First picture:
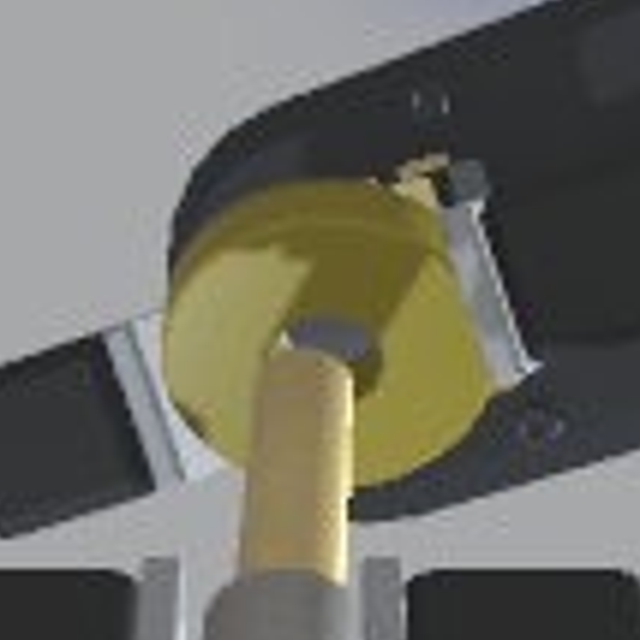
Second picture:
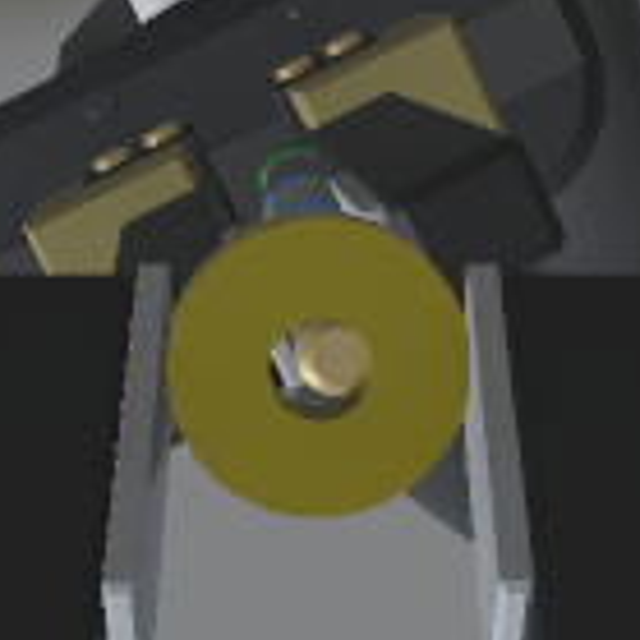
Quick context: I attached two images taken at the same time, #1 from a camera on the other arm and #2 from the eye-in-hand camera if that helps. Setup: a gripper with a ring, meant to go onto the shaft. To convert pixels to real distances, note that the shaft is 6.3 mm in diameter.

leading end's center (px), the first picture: (327, 362)
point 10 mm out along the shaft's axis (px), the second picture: (347, 389)
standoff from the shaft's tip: 0 mm
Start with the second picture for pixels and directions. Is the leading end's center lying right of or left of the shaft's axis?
left
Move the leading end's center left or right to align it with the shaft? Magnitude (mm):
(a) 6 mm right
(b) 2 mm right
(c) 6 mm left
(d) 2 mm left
b
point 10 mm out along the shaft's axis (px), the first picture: (310, 289)
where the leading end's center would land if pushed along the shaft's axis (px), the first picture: (327, 366)
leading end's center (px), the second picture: (315, 355)
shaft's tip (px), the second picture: (339, 356)
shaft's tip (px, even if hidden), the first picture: (304, 377)
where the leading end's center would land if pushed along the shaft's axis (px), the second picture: (315, 354)
